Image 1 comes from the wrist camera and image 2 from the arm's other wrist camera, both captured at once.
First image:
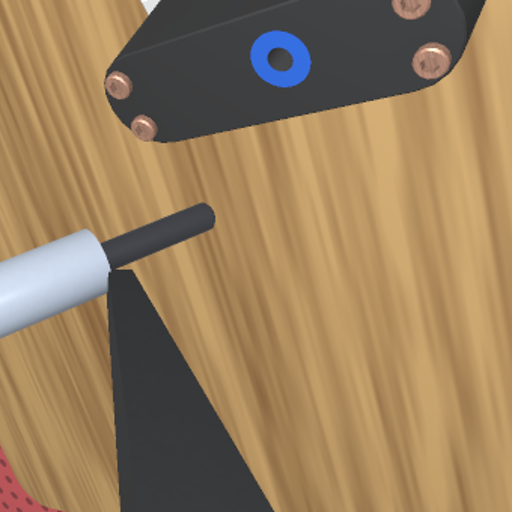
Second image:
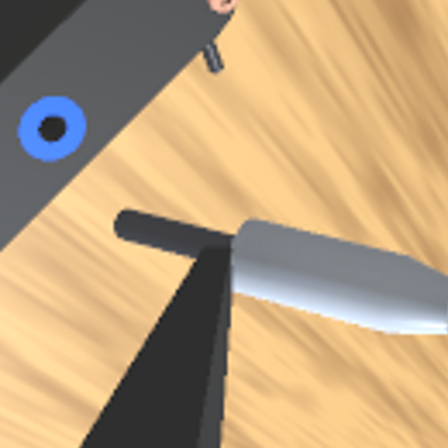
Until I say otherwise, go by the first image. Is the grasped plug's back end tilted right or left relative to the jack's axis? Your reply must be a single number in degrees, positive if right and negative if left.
-33.2

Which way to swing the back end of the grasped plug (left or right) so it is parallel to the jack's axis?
right

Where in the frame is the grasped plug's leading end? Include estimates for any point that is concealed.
(209, 214)

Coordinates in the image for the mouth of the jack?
(280, 59)

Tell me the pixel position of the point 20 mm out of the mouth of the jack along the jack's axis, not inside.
(231, 139)

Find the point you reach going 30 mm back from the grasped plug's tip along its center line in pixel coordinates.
(14, 294)

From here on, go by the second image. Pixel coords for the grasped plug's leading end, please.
(120, 222)

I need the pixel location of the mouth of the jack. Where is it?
(52, 128)

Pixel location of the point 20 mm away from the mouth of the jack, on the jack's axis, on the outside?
(100, 178)

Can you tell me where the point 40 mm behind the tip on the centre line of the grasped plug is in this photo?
(416, 298)

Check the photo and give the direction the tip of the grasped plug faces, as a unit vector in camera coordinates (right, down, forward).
[-0.90, -0.21, 0.38]

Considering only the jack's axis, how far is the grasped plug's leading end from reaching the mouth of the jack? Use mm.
34.5 mm

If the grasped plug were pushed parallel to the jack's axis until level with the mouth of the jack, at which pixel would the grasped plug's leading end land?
(33, 129)

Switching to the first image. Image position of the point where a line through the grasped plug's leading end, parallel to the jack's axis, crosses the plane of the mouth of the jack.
(296, 67)
